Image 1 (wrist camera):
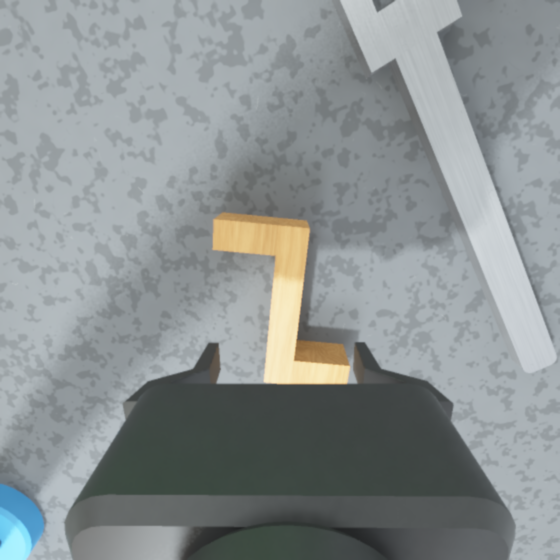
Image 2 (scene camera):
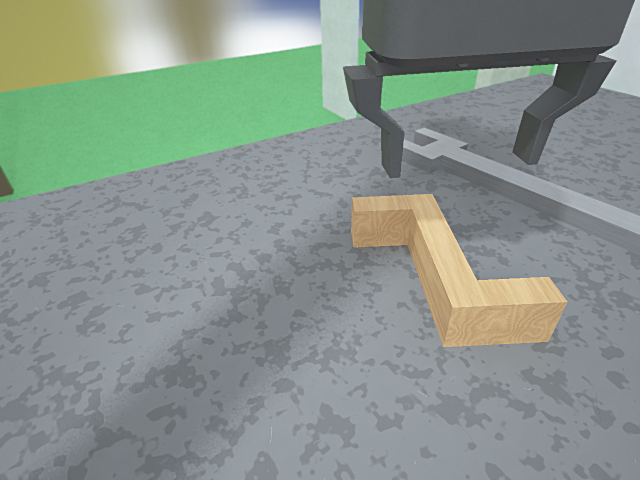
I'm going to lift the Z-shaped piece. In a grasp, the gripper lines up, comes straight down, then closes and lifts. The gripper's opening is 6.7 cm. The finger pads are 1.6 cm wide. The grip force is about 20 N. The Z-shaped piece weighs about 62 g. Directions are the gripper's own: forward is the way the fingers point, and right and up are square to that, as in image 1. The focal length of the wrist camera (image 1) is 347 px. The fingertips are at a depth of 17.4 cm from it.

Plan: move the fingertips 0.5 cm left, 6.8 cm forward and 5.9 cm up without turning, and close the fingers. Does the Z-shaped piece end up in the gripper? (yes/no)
no

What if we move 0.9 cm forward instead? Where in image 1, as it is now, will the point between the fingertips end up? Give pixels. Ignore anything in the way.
(286, 347)

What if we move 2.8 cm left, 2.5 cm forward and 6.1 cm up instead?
(231, 227)

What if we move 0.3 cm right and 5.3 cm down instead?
(292, 440)

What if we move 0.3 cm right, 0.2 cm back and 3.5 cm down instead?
(293, 416)

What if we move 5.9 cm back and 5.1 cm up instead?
(286, 310)

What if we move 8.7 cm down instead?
(287, 487)

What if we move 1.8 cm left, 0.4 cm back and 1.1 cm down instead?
(250, 379)
